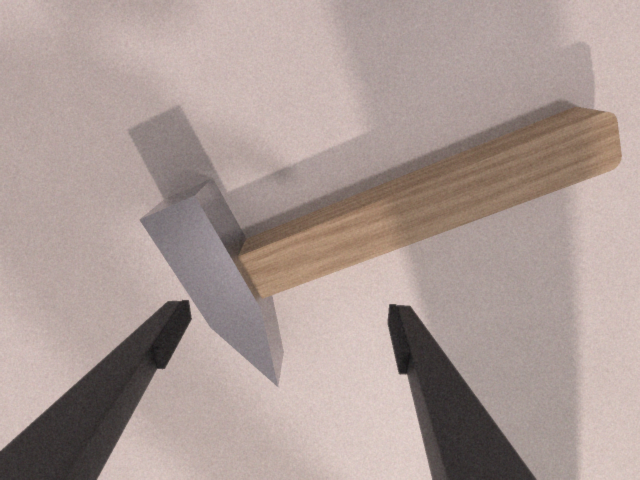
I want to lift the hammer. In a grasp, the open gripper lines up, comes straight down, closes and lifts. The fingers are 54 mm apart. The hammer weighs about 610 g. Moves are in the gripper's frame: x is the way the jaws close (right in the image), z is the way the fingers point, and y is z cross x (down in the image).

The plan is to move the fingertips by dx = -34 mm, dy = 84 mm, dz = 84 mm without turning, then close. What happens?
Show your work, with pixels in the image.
Open fingertips: [197, 348] and [294, 350]
Their height above the table: 14 mm
Way in: clear.
The fingers overlap it by 14 mm from their tips.
Width at the pads: 11 mm
Once gripped, the pads press on it about 15° from head-on.
Weight: about 610 g
Center of mass: [240, 268], 52 mm horizontally from the middle of where it's gripped
That's more twist than the pads can resist.
Answer: It swings in the fingers, since they grip too far from its center of mass.

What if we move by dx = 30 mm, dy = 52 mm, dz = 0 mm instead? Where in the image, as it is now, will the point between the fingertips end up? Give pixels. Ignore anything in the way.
[383, 447]

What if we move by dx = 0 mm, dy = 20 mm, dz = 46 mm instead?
[301, 287]

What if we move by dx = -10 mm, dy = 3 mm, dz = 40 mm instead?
[273, 254]

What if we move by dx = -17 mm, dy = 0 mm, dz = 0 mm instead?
[227, 309]

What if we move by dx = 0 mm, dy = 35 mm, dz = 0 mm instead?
[291, 404]

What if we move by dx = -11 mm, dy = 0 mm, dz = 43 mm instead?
[271, 243]

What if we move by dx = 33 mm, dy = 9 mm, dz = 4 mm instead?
[403, 330]

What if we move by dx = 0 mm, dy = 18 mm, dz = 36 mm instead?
[299, 295]
